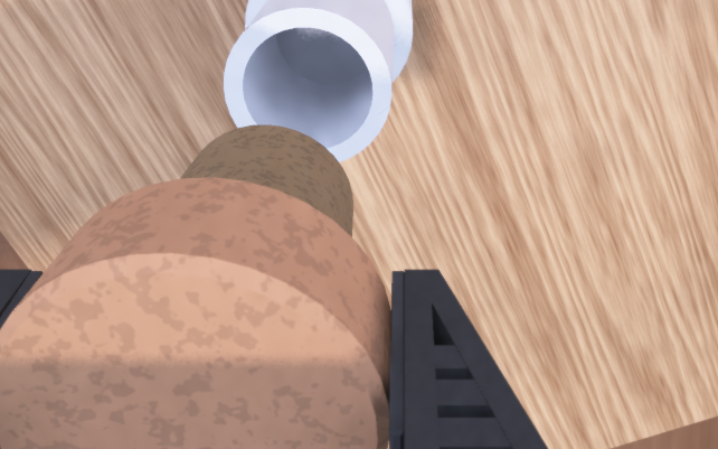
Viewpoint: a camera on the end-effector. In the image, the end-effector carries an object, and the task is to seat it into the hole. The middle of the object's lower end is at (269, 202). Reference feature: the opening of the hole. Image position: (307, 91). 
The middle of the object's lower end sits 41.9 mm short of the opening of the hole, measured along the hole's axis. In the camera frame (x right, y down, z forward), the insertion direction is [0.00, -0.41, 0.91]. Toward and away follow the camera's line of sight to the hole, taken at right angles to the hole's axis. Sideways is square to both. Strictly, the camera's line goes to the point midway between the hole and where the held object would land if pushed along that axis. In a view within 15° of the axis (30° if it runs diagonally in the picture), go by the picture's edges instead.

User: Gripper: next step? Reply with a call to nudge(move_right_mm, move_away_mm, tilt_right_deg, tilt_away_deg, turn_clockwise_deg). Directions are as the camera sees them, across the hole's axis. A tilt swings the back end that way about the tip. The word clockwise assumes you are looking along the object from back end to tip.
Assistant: nudge(-0.1, 0.1, 0, 0, 0)
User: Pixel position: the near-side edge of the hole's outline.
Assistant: (328, 31)
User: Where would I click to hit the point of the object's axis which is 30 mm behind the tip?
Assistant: (212, 361)
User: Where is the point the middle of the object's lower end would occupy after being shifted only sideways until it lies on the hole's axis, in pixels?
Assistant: (268, 202)
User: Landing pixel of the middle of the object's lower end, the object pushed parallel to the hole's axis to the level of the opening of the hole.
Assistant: (308, 91)
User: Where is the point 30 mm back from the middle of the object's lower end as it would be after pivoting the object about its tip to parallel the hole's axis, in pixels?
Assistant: (213, 362)
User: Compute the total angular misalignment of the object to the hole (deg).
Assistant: 0°
